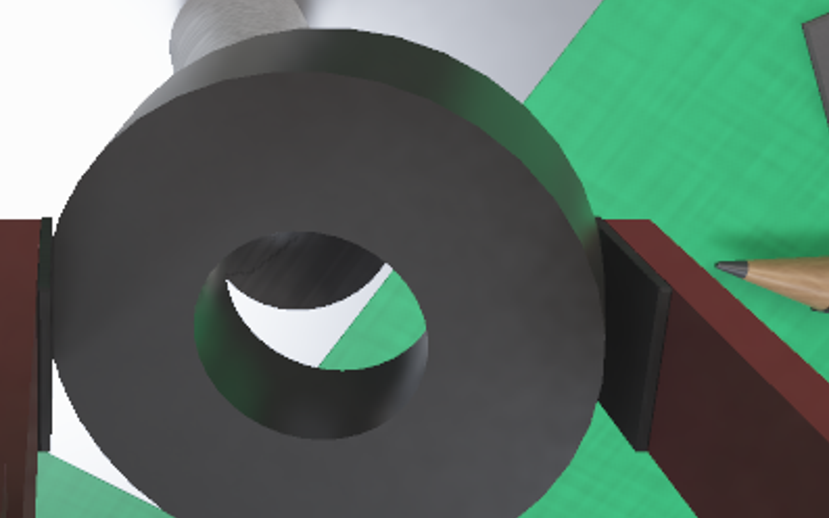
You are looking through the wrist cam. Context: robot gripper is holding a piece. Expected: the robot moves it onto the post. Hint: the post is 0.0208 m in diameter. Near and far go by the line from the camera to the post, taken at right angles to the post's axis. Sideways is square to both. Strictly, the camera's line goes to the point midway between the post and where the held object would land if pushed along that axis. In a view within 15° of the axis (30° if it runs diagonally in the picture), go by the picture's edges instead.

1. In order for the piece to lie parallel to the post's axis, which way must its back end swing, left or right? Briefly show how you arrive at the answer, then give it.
Leading end at x=331, y=275
10 mm back along its center line: x=314, y=320
If it were straight, that would be at x=348, y=323
The difference has a component of 31.0 px left
At about 10.61 px/mm, that's 31.0 / 10.61 = 2.9 mm
Its back end leans asin(2.9 / 10) = 17° that way, so its leading end points right
Answer: Right
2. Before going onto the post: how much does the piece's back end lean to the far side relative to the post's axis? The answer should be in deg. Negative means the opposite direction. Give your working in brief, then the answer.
Leading end at x=331, y=275
10 mm back along its center line: x=314, y=320
If it were straight, that would be at x=348, y=323
The difference has a component of 11.1 px to the near side
At about 9.12 px/mm, that's 11.1 / 9.12 = 1.2 mm
Its back end leans asin(1.2 / 10) = 7° that way, so its leading end points to the far side
Answer: -7
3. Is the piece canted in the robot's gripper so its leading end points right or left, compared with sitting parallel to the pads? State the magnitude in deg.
18° right
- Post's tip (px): x=303, y=227
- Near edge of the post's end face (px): x=274, y=145
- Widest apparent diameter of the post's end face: 191 px
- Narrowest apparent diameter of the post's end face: 168 px
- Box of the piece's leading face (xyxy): [88, 27, 603, 492]
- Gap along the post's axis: 13.5 mm
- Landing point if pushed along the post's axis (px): x=310, y=219
